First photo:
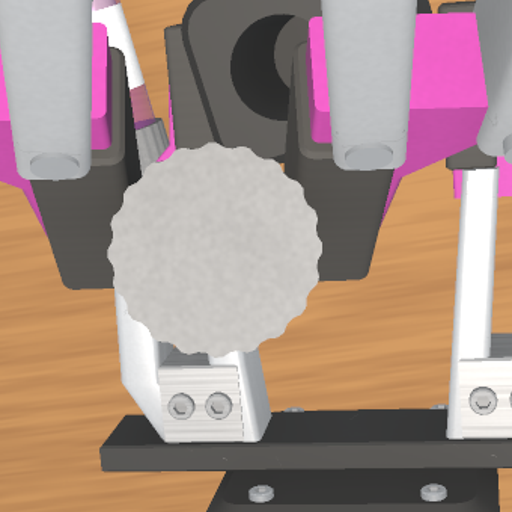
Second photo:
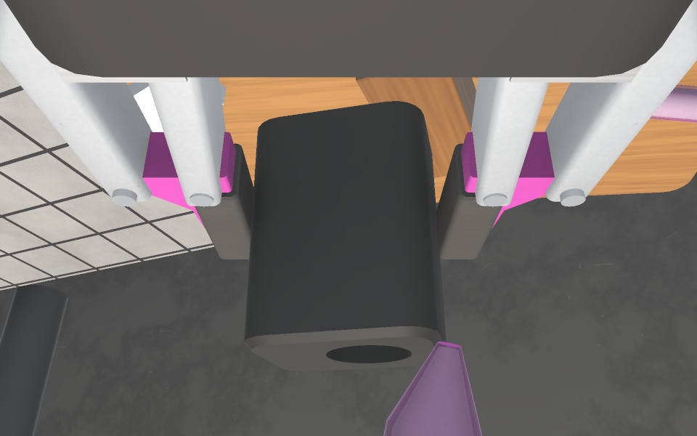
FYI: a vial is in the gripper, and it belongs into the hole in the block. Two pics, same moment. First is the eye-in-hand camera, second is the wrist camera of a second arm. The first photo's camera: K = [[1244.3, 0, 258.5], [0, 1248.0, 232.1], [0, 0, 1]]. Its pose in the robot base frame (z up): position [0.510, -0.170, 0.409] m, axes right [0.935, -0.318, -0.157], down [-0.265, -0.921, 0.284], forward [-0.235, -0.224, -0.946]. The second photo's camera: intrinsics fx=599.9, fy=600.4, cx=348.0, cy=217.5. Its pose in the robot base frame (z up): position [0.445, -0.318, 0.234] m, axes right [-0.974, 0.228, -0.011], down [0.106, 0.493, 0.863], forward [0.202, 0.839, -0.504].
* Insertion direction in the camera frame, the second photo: [-0.01, -0.91, 0.42]
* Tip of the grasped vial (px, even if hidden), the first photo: [213, 204]

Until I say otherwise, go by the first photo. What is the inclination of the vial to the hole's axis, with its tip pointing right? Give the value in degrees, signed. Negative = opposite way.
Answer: -13

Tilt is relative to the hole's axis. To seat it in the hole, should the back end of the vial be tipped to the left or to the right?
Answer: left
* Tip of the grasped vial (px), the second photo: [449, 344]

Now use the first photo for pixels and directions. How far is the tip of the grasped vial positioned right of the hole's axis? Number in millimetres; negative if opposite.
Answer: -11.7

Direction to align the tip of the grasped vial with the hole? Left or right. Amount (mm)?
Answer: 11.7 mm right
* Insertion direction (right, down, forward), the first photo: [0.18, -0.19, 0.96]
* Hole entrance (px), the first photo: [282, 67]
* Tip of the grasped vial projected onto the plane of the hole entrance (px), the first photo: [217, 201]
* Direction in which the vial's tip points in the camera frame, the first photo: [-0.04, -0.07, 1.00]

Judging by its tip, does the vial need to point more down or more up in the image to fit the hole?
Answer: up

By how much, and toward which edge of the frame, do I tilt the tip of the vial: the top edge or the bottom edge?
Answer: 7° toward the top edge

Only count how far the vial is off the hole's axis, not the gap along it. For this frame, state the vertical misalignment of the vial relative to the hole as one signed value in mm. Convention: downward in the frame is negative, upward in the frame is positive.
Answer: -24.1 mm

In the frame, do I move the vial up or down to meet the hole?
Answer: up
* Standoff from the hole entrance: 3.1 mm
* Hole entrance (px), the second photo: [368, 354]
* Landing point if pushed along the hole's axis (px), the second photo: [448, 327]
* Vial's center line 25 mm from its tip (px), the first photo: [214, 211]
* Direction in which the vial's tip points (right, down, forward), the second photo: [0.22, -0.93, 0.31]
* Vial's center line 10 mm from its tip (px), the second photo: [439, 401]
